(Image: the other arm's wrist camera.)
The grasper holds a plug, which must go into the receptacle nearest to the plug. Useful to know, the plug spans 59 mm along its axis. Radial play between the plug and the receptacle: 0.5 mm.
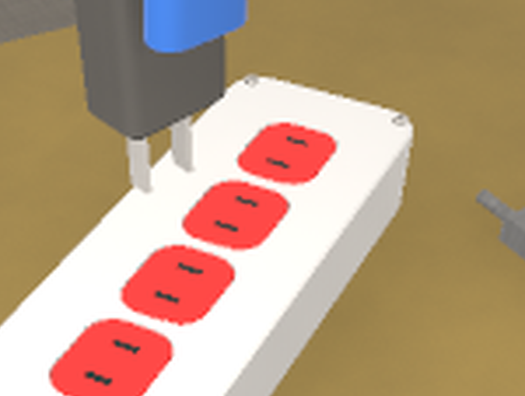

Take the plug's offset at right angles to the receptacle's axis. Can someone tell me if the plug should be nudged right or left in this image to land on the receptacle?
It should be nudged right.
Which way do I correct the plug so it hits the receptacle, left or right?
right
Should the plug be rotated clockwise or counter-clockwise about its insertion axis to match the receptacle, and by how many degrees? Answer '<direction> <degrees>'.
counter-clockwise 24
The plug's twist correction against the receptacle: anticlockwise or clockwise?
The twist correction is anticlockwise.
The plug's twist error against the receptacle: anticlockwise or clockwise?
The twist error is clockwise.
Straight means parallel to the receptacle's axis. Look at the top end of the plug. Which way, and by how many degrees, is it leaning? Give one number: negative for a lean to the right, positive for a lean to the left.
+3°
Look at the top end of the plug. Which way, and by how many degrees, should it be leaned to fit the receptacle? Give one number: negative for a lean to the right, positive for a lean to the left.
-3°
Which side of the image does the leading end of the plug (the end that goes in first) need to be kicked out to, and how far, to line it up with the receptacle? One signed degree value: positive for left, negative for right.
3°
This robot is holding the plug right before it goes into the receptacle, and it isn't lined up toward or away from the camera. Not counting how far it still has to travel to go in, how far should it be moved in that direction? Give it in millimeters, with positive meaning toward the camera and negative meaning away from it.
+4 mm
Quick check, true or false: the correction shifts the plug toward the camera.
True
